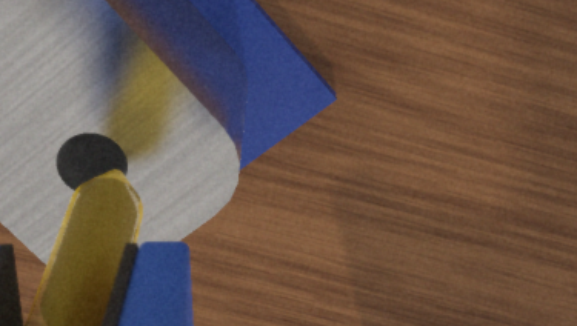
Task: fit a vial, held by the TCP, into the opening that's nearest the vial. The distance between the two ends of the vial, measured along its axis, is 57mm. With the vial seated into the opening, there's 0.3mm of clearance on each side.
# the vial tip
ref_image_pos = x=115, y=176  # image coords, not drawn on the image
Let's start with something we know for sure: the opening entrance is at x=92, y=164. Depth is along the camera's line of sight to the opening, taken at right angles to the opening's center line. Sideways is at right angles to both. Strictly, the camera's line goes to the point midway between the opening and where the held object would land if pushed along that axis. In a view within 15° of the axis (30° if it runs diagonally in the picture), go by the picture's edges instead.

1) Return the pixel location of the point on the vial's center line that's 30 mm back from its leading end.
x=80, y=299

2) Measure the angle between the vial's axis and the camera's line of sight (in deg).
30°

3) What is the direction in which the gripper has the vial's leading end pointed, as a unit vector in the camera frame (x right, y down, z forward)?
[-0.03, -0.34, 0.94]

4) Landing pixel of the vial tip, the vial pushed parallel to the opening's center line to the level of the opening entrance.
x=119, y=166

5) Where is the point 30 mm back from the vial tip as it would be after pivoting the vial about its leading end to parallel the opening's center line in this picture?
x=71, y=299

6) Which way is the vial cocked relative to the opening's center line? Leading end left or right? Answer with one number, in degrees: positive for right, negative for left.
-2

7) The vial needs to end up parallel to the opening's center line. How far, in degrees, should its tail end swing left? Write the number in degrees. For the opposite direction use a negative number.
2

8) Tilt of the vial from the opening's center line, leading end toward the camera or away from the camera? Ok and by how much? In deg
away, 1°

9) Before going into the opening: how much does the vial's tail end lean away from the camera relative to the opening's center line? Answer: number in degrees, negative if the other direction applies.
-1
